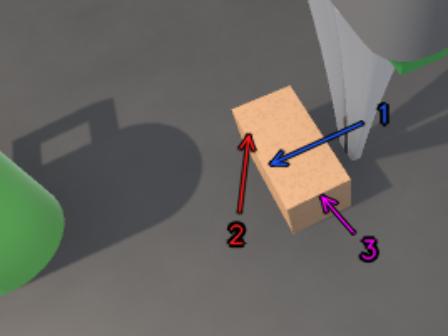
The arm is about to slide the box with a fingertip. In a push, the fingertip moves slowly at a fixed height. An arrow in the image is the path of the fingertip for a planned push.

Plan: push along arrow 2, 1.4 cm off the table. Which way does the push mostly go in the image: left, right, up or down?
up

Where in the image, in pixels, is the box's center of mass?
[291, 158]

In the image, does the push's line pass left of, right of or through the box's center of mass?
Left of it

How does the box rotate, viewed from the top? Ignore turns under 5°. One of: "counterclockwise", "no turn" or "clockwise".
clockwise
